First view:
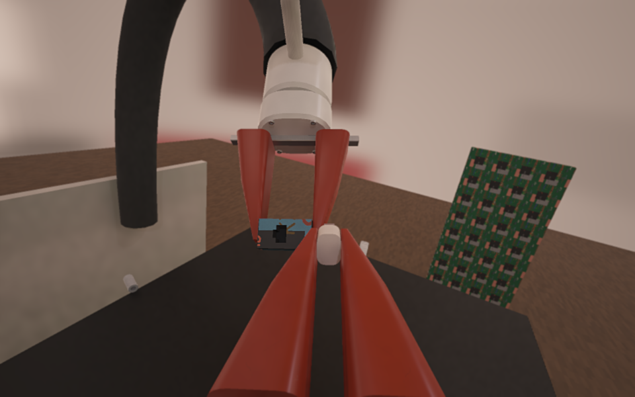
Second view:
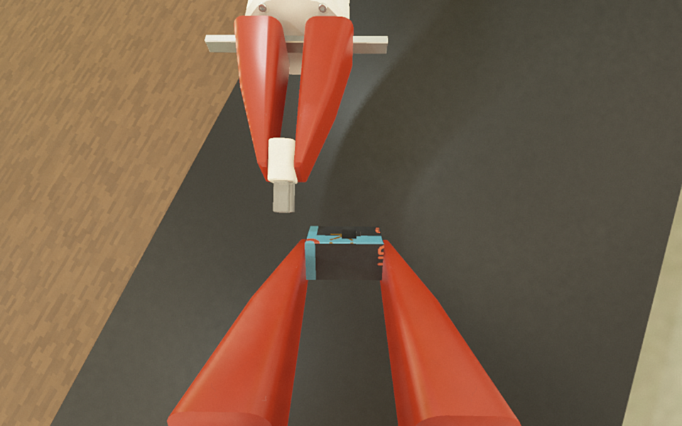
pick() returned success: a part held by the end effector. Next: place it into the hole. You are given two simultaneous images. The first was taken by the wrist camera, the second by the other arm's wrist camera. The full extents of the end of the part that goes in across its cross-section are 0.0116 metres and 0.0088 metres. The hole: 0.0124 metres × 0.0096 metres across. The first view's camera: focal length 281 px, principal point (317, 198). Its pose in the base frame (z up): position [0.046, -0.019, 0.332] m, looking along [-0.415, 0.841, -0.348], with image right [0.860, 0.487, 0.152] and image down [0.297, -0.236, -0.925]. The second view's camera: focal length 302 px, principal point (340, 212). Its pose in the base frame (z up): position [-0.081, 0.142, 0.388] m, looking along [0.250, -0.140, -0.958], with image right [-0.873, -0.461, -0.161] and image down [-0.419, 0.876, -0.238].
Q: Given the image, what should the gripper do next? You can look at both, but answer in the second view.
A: Swing the part's tail end 2.4° to the left and 21.2° toward the viewer, pivoting on its tip. Move the part 33.2 mm to the right and 2.9 mm toward the viewer. Then slide it straight in.
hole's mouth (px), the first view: (281, 233)
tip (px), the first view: (329, 232)
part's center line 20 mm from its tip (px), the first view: (328, 241)
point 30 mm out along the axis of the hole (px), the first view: (273, 228)
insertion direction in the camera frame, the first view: [0.03, 0.23, 0.97]
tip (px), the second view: (282, 212)
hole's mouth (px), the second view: (349, 233)
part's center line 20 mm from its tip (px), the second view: (283, 172)
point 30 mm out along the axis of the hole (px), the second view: (349, 176)
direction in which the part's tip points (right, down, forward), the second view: [-0.01, 1.00, -0.03]
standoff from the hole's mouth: 11.7 mm
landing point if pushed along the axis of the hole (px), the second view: (283, 233)
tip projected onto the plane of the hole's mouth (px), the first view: (328, 234)
